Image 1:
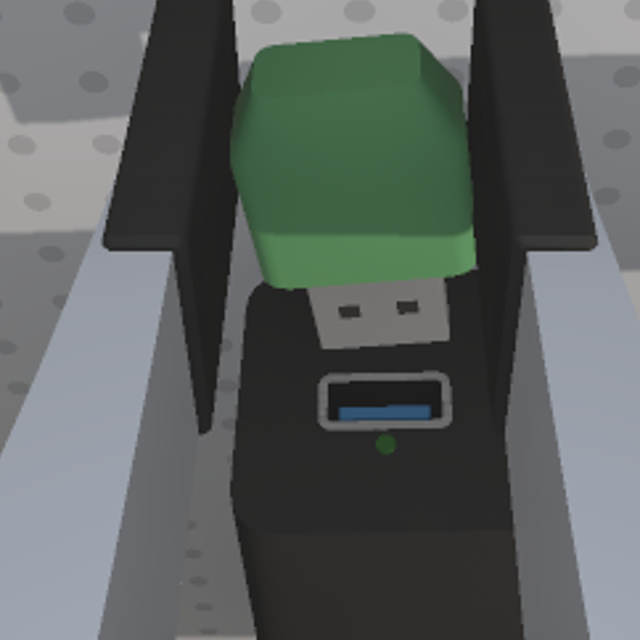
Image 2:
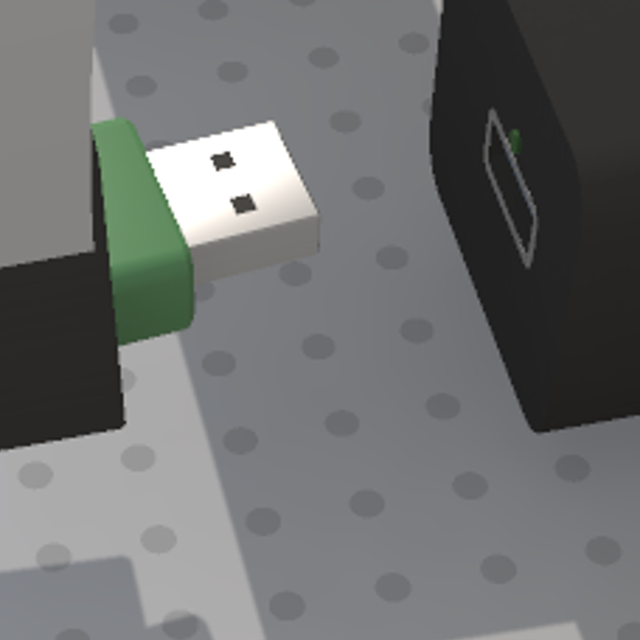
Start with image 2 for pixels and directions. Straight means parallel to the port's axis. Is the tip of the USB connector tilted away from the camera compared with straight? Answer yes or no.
yes
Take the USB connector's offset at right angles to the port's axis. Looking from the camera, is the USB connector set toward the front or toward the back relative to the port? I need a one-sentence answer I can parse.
It is set toward the front.
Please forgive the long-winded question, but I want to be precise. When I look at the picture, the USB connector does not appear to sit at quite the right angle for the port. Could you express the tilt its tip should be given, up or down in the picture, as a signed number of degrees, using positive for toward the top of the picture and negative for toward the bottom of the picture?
-4°
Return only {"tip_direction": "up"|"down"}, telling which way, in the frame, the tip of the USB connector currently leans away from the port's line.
{"tip_direction": "up"}
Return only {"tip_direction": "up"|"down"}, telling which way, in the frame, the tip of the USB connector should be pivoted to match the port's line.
{"tip_direction": "down"}
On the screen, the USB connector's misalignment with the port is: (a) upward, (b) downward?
(a) upward
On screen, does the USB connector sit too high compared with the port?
Yes
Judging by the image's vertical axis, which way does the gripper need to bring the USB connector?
Down
